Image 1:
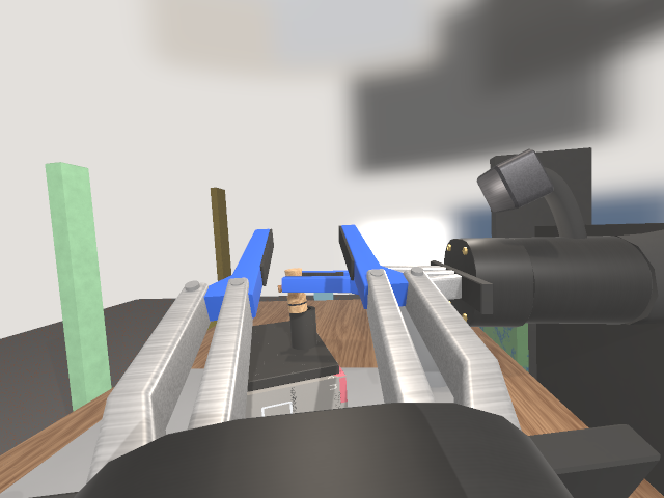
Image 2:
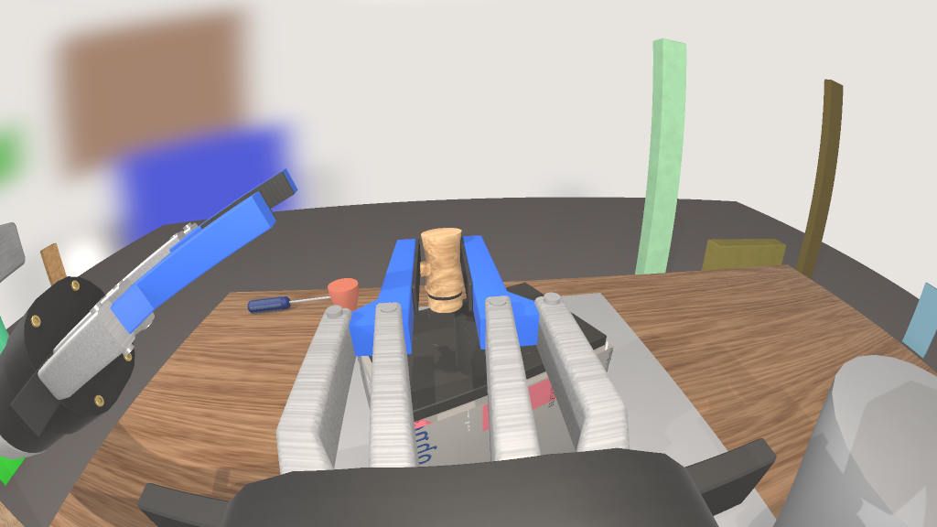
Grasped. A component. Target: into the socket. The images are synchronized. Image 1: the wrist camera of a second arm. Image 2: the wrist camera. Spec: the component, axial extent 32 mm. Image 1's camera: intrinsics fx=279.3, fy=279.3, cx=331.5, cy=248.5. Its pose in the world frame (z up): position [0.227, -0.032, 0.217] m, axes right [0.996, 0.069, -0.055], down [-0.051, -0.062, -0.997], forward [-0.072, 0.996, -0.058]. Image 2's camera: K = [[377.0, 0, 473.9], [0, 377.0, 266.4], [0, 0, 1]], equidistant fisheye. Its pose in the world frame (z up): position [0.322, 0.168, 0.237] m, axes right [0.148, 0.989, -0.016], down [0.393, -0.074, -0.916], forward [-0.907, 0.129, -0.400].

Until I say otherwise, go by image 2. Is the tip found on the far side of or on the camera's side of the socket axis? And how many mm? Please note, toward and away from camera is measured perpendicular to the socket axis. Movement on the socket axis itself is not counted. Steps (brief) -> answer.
Image 2: tip at (445, 305), socket at (478, 308)
Image 1: tip at (298, 310), socket at (302, 309)
Let g be the gap along the axis, d the offset away from image 2's camera, and s the offset to the right in image 2
s ≈ -13.6 mm
In image 2 it looks 1.4 mm out along the axis: 0.87 g + 0.5 d + 0.02 s = 1.4
In image 1 it looks -3.2 mm across the axis (right is positive): -0.96 d + 0.29 s = -3.2
Solving: g = 2.4 mm, d = -0.8 mm
So: 0.8 mm to the camera's side

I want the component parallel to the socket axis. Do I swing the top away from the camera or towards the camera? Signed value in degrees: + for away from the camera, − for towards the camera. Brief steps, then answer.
If it were straight, the component would be seen about 61° from end-on
It's seen about 64° from end-on
Its top leans 64 - 61 = 3° away from the camera, so its tip points towards the camera
So: -3
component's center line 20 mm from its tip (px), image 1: (295, 285)
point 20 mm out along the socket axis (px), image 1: (300, 284)
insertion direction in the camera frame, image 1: [0.06, 1.00, 0.06]
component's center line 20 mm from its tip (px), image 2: (442, 261)
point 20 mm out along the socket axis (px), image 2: (477, 265)
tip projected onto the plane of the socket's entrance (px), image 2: (446, 310)
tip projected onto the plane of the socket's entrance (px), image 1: (298, 314)

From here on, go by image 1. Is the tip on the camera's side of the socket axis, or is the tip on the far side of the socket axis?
camera's side

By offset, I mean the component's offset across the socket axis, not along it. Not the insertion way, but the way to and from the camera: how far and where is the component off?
13.2 mm too close to the camera
